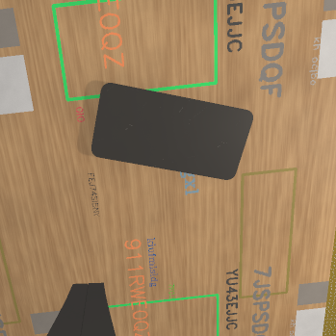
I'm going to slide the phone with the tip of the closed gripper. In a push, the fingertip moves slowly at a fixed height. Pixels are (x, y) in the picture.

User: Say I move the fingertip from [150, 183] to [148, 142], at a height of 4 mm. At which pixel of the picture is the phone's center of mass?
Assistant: [170, 133]

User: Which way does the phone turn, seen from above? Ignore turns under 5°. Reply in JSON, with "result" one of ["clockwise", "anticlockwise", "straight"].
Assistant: {"result": "clockwise"}
